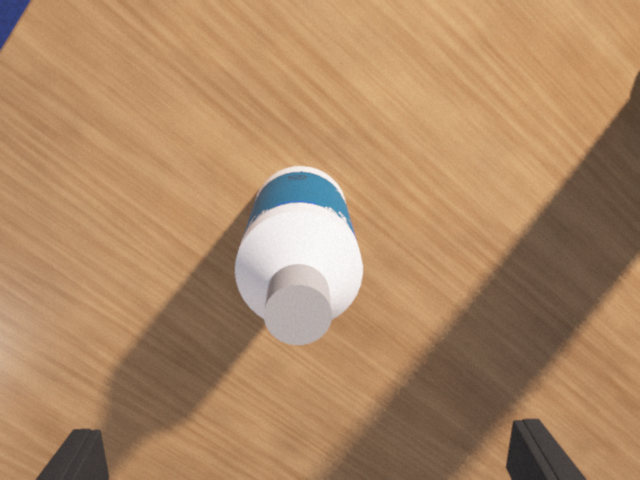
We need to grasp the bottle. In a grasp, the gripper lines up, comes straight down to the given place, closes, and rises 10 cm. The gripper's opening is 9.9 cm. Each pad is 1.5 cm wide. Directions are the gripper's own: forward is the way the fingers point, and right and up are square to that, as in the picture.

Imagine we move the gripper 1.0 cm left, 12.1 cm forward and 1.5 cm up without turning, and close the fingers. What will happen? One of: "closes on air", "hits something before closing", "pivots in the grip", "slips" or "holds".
slips

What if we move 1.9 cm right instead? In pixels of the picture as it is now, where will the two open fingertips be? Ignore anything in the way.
(184, 451) and (583, 441)

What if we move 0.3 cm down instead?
(107, 463) and (506, 454)

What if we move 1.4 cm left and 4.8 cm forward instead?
(117, 346) and (413, 341)

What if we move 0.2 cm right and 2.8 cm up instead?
(96, 353) and (532, 345)

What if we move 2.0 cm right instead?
(187, 451) and (586, 441)
